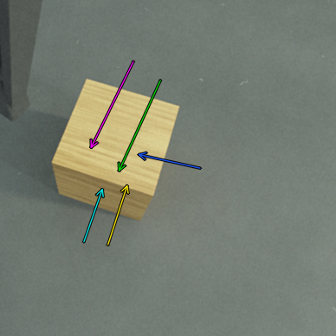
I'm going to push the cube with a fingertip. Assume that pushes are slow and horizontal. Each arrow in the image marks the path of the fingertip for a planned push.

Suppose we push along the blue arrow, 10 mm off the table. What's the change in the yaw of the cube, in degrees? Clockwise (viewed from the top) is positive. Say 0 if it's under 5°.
-26
